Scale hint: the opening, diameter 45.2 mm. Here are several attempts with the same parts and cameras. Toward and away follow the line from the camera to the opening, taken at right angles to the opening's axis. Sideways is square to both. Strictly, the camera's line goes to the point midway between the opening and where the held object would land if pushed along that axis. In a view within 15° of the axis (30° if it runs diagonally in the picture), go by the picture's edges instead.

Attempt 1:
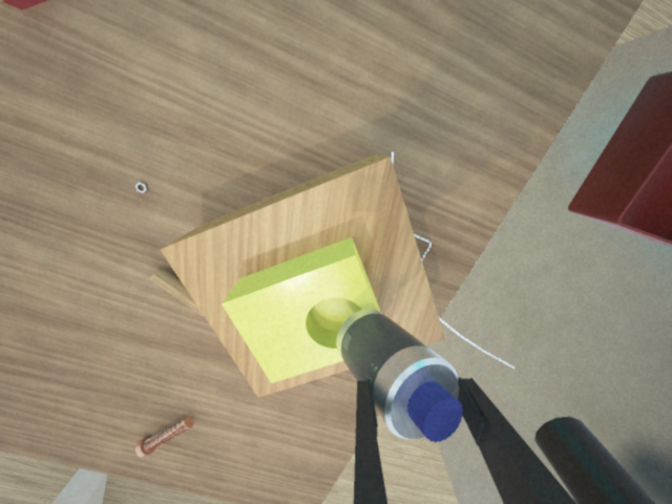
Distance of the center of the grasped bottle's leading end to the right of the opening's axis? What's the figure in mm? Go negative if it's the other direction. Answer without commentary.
19.6
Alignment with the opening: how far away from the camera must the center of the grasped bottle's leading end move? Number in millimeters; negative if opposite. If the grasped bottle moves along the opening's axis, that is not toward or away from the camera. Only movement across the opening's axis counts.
-7.2
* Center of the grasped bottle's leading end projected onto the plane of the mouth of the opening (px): (362, 330)
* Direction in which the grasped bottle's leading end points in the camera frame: [-0.34, -0.17, 0.93]

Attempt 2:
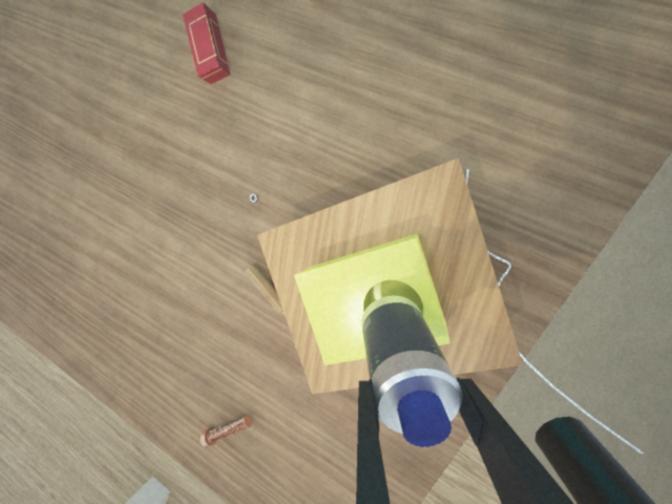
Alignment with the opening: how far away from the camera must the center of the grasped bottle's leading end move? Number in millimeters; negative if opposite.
-5.1
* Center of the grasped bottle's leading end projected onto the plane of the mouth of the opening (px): (392, 315)
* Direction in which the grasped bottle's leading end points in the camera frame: [-0.01, -0.36, 0.93]

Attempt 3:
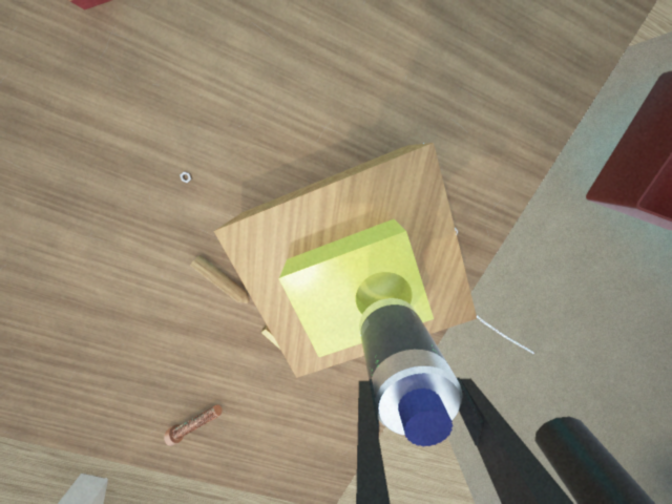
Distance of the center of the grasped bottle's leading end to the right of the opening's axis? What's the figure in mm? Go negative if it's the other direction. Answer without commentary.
-3.1
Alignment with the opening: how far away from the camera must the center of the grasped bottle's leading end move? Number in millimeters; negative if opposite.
-8.0
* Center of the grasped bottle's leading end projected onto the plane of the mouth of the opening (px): (382, 307)
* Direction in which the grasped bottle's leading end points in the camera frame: [-0.03, -0.32, 0.95]

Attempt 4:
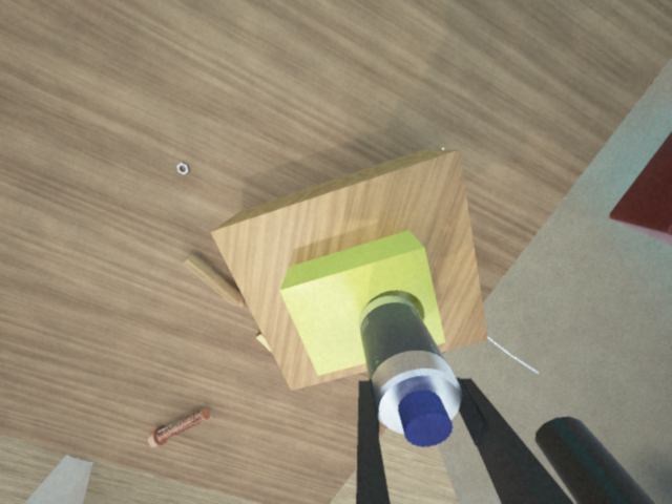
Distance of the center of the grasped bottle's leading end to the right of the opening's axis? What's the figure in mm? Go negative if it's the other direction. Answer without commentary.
-4.2
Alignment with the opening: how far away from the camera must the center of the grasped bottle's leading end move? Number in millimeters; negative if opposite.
-0.7
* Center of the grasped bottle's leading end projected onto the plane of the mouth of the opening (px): (388, 320)
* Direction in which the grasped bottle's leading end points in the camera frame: [-0.04, -0.36, 0.93]

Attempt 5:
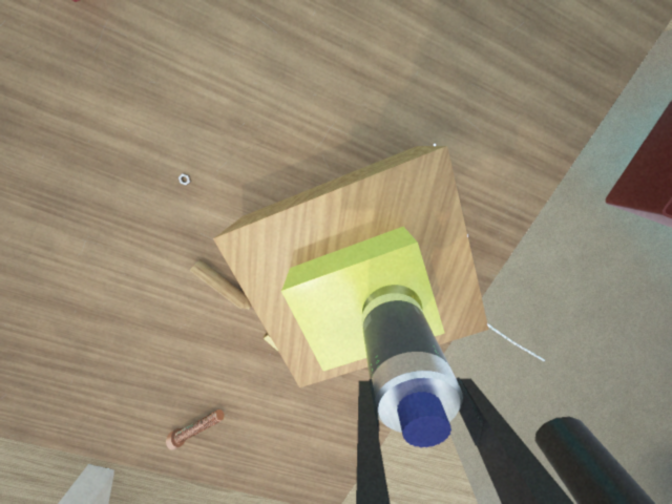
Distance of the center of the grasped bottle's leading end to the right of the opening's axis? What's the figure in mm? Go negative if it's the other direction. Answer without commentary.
-2.1
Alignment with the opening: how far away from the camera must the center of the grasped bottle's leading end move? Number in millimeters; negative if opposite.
1.2
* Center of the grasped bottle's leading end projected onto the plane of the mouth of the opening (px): (389, 311)
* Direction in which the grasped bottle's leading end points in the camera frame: [-0.01, -0.40, 0.92]

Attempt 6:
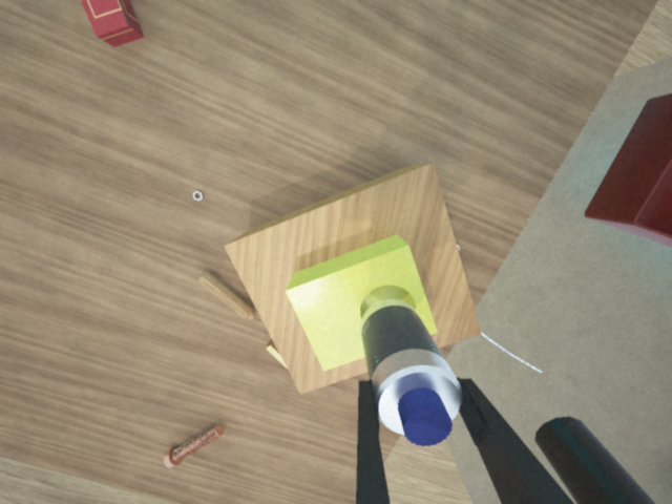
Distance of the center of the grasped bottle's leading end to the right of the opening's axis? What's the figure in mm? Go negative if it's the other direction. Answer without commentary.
-2.6
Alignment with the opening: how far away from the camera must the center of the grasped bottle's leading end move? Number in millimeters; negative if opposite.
1.6
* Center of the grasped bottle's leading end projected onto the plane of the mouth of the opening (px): (384, 310)
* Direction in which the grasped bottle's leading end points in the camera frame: [-0.02, -0.30, 0.95]

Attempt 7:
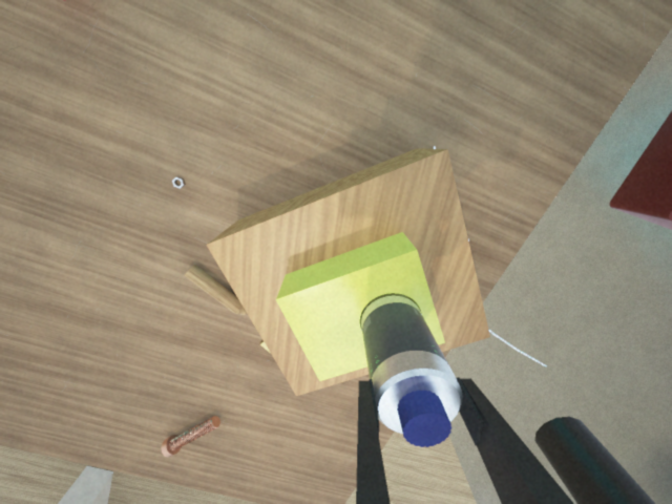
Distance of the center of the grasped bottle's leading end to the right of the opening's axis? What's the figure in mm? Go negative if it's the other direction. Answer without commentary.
0.0
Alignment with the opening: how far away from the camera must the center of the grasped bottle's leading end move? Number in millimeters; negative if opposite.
0.0
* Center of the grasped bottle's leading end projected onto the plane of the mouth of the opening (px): (390, 320)
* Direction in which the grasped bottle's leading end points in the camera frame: [-0.01, -0.36, 0.93]

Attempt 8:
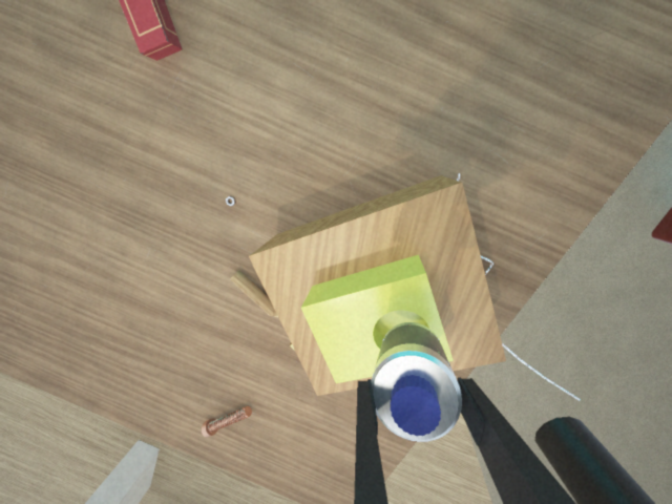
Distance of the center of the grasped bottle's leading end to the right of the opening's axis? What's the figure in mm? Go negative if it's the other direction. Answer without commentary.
5.8
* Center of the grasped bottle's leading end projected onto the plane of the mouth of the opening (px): (408, 335)
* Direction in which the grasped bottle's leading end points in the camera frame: [0.25, 0.03, 0.97]
